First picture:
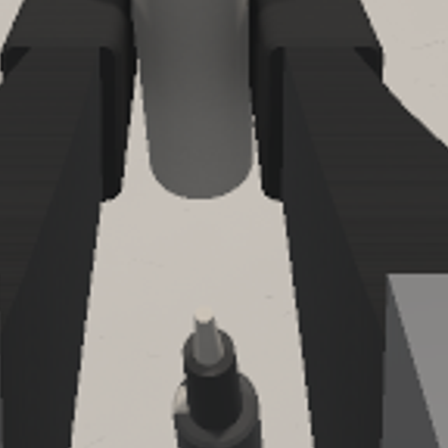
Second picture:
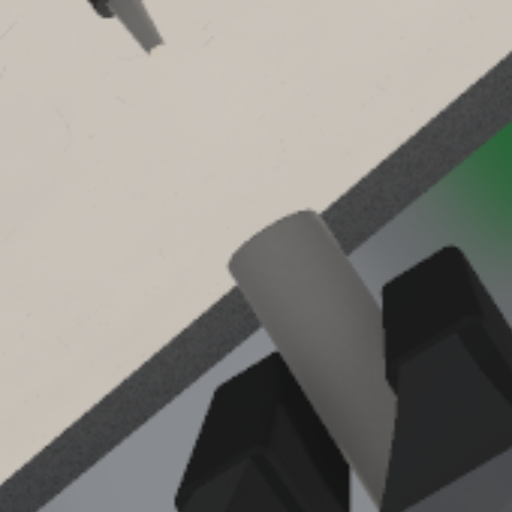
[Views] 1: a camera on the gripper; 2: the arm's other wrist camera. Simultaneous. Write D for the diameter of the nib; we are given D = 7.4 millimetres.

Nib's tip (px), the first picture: (204, 314)
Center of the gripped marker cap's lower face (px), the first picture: (201, 158)
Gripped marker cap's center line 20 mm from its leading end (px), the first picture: (191, 26)
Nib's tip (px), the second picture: (157, 50)
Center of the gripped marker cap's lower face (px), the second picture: (272, 239)
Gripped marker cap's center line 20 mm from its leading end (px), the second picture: (370, 393)
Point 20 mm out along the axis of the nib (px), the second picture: (251, 190)
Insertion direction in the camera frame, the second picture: [-0.56, -0.79, 0.25]
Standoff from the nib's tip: 25 mm
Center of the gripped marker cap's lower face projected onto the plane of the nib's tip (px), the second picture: (155, 66)
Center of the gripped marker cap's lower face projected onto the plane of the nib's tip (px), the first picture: (217, 293)
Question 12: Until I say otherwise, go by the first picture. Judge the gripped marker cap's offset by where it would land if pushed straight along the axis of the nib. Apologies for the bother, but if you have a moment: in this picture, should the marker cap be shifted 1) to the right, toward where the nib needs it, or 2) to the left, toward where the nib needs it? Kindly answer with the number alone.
2
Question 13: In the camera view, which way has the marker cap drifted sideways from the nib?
To the right
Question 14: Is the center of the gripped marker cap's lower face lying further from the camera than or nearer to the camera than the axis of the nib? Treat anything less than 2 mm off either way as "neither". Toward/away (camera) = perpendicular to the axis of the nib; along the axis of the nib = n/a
Further
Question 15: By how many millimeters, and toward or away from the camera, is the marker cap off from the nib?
2 mm away from the camera.
